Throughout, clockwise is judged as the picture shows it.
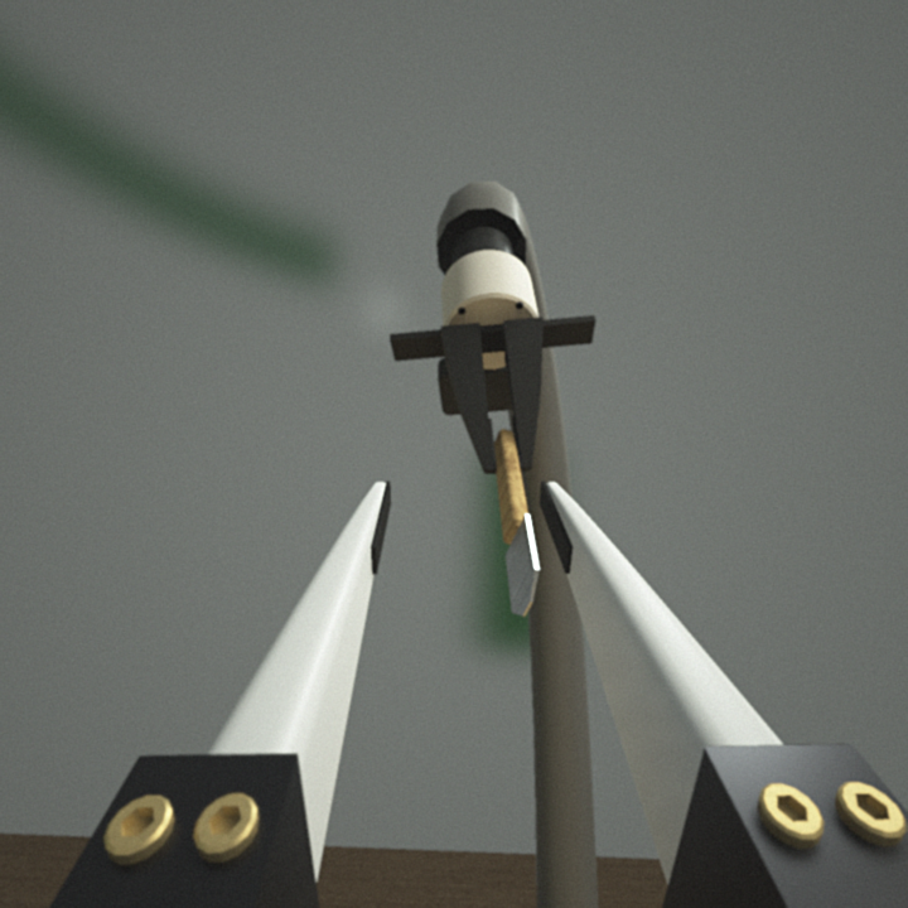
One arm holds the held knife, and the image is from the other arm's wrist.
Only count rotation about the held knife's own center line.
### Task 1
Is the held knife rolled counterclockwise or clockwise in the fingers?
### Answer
Clockwise

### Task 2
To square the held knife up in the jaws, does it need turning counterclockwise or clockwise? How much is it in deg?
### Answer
22 degrees counterclockwise
